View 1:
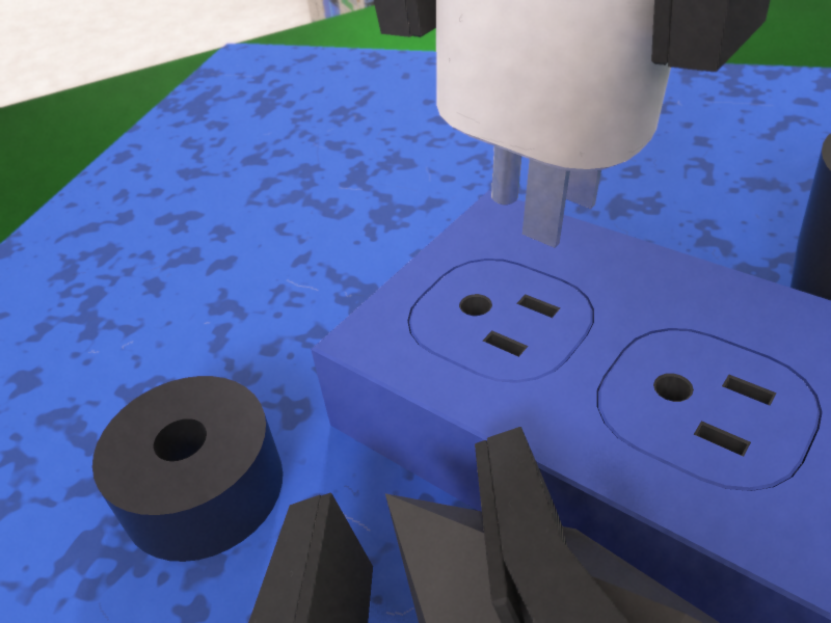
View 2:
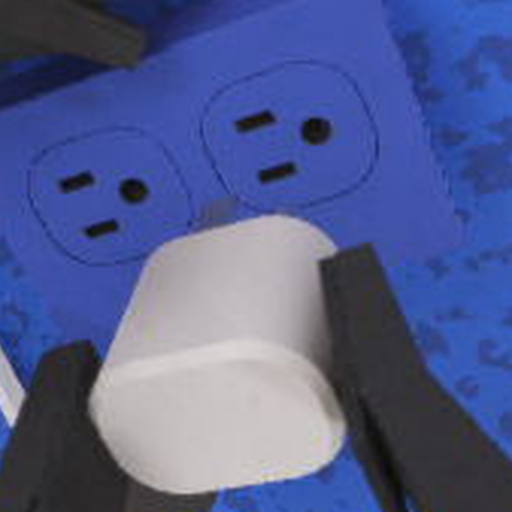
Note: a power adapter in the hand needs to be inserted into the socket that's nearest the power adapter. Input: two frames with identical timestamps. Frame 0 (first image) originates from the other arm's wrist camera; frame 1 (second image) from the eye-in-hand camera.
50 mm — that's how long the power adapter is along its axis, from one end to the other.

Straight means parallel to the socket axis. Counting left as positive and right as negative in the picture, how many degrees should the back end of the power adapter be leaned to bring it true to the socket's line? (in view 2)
-5°

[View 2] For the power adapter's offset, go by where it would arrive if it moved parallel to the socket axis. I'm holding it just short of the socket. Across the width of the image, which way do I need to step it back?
To the right.

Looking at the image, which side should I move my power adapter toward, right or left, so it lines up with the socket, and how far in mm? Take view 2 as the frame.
Right, 4.7 mm

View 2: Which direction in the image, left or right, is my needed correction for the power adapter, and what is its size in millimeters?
Right, 4.7 mm

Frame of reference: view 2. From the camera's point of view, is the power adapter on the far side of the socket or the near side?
The far side

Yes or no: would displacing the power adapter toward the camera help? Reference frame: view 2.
Yes
